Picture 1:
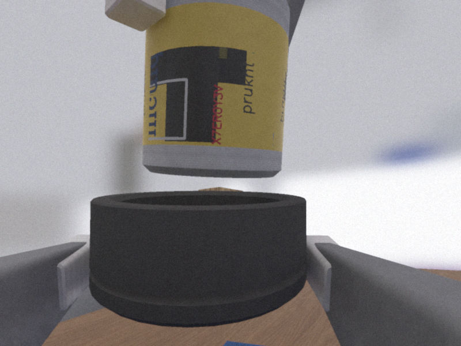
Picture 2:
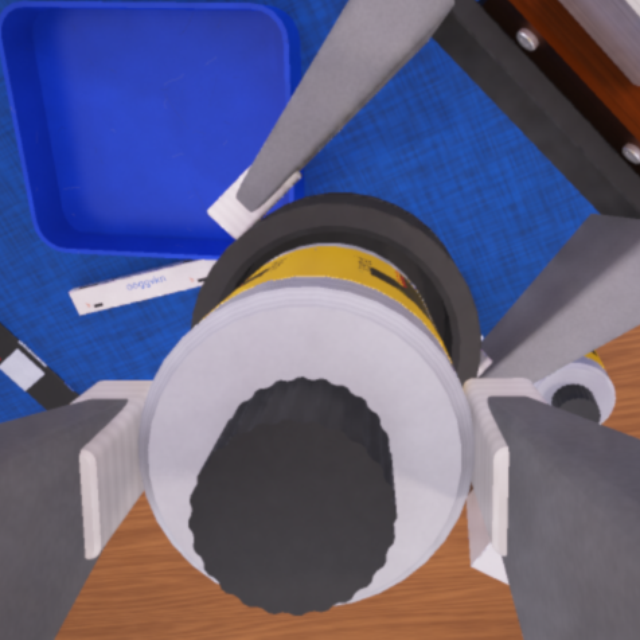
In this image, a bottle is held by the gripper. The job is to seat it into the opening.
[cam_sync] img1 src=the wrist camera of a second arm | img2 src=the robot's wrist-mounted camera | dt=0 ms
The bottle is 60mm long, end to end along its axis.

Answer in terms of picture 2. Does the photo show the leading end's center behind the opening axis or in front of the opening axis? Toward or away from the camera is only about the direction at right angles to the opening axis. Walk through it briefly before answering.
Picture 2: leading end at (330,343), opening at (335,348)
Picture 1: leading end at (212,173), opening at (203,195)
Let g be the gap along the axis, d the offset away from picture 2's camera, and s the offset to the right in picture 2
s ≈ -1.3 mm
In picture 2 it looks -0.9 mm out along the axis: 0.37 g + 0.93 d + 0.01 s = -0.9
In picture 1 it looks 7.1 mm out along the axis: 1.0 g + 0.07 d - 0.03 s = 7.1
Solving: g = 7.3 mm, d = -3.9 mm
So: in front
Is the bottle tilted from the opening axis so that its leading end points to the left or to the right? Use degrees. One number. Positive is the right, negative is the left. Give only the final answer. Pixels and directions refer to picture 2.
0
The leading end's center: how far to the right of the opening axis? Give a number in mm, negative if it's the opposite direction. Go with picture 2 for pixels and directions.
-1.3
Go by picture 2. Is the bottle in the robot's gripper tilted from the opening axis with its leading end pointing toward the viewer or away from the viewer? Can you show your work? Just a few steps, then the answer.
If it were straight, the bottle would be seen about 21° from end-on
It's seen about 17° from end-on
Its tail end leans 21 - 17 = 4° toward the viewer, so its leading end points away from the viewer
So: away
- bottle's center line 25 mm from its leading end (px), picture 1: (216,91)
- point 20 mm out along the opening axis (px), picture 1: (203,133)
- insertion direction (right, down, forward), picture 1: [-0.01, 1.00, -0.02]
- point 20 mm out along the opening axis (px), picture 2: (327,389)
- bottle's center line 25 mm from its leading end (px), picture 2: (320,388)
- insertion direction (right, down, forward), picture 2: [0.01, -0.18, 0.98]
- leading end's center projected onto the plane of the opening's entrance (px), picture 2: (333,331)
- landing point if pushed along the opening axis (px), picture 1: (212,196)
